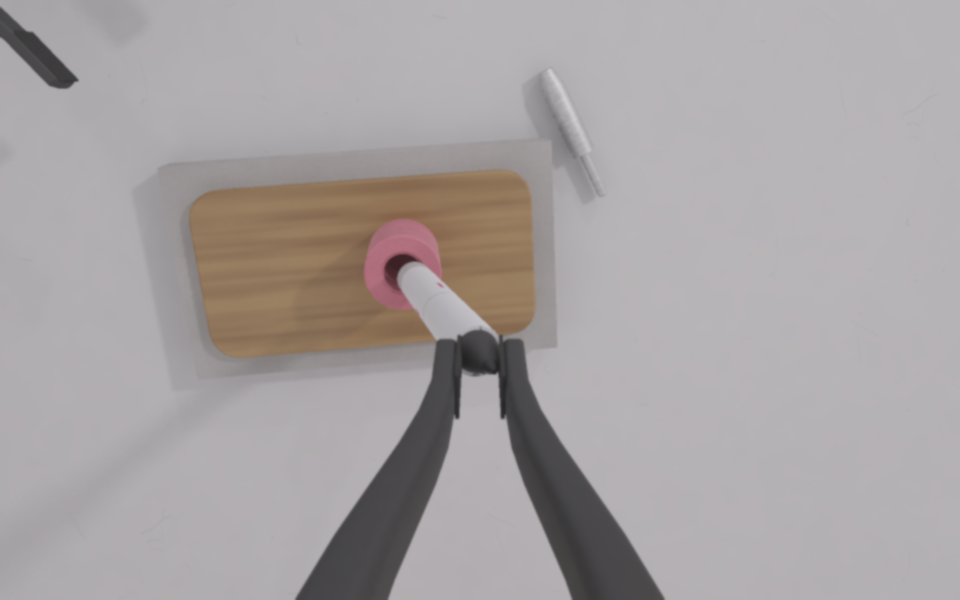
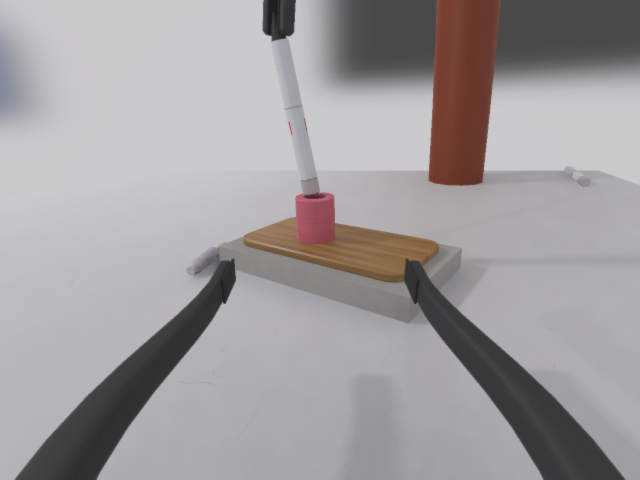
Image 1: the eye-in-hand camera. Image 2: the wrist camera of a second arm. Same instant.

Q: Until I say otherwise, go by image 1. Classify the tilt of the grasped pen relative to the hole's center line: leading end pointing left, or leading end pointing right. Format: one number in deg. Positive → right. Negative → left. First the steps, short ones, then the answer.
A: Leading end at (414, 278)
50 mm back along its center line: (442, 311)
If it were straight, that would be at (415, 331)
The difference has a component of 27.0 px right
At about 3.91 px/mm, that's 27.0 / 3.91 = 6.9 mm
Its rear end leans asin(6.9 / 50) = 8° that way, so its leading end points left
Final answer: -8

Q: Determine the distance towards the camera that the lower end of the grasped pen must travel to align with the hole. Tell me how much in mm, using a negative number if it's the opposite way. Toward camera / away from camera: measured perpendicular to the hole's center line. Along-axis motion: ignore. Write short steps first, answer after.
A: Image 1: leading end at (414, 278), hole at (402, 273)
Image 2: leading end at (312, 193), hole at (314, 196)
Let g be the gap along the axis, d the offset away from image 1's camera, and s the offset to the right in image 1
s ≈ 3.6 mm
In image 1 it looks 1.4 mm out along the axis: 0.26 g + 0.96 d - 0.03 s = 1.4
In image 2 it looks 1.6 mm out along the axis: 0.97 g + 0.16 d + 0.15 s = 1.6
Solving: g = 0.9 mm, d = 1.3 mm
Final answer: +1.3

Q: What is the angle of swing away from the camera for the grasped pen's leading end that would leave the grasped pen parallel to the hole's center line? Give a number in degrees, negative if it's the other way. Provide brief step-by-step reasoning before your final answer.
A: Leading end at (414, 278)
50 mm back along its center line: (442, 311)
If it were straight, that would be at (415, 331)
The difference has a component of 19.0 px towards the camera
At about 3.7 px/mm, that's 19.0 / 3.7 = 5.1 mm
Its rear end leans asin(5.1 / 50) = 6° that way, so its leading end points away from the camera
Final answer: -6
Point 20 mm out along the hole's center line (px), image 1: (402, 291)
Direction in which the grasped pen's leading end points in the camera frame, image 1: [-0.23, -0.20, 0.95]
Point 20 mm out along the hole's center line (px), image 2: (313, 164)
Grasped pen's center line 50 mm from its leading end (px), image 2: (294, 112)
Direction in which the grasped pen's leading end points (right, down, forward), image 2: [0.20, 0.93, 0.31]
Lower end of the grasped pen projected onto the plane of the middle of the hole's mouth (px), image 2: (312, 195)
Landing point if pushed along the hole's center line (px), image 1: (414, 277)
